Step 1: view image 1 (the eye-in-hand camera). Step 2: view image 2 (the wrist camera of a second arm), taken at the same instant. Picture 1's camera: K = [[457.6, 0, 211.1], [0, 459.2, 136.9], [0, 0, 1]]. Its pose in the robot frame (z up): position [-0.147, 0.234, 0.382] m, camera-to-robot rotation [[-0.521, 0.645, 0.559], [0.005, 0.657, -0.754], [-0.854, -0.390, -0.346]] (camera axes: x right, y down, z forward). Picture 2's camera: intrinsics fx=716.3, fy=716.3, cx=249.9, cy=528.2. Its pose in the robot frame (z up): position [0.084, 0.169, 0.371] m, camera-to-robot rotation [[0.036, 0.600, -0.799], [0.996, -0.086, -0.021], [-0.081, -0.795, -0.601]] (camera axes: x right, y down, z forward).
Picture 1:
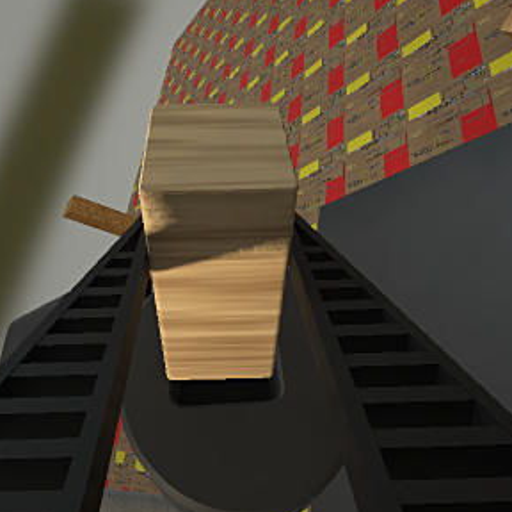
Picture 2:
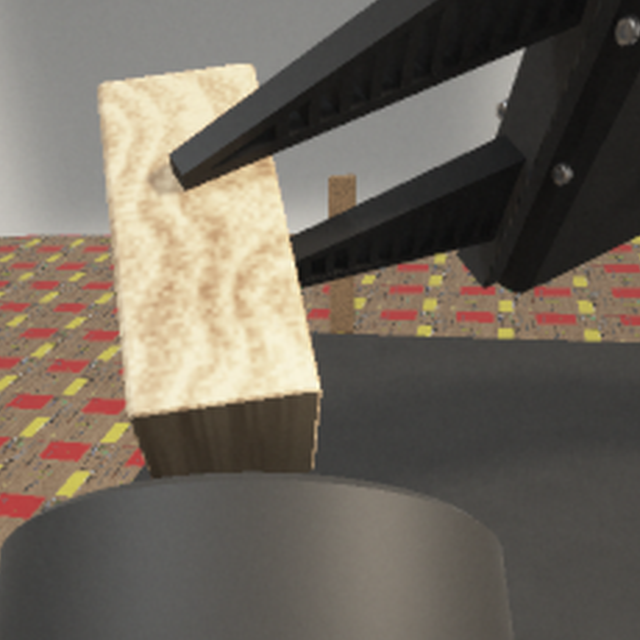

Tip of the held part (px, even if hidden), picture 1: (218, 328)
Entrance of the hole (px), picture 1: (223, 345)
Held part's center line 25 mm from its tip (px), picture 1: (218, 281)
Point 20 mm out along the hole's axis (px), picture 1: (223, 321)
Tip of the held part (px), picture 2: (230, 448)
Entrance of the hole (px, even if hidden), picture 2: (217, 558)
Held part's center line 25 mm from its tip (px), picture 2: (213, 332)
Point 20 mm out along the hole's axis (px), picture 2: (218, 453)
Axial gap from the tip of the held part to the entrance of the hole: 20.2 mm
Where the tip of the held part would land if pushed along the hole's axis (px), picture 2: (230, 555)
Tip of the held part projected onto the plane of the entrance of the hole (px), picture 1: (219, 352)
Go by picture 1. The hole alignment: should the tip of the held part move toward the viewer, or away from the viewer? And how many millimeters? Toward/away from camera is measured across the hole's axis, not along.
2.3 mm away
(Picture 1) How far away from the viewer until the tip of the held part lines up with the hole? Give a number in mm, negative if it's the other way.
2.3
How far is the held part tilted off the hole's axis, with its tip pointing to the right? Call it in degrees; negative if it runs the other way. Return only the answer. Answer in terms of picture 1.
-1
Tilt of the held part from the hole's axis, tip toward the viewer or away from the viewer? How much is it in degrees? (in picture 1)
8 degrees toward
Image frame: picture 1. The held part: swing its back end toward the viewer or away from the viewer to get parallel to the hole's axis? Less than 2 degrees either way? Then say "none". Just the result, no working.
Toward
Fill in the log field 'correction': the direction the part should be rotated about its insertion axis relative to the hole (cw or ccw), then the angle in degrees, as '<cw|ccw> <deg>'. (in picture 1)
ccw 2
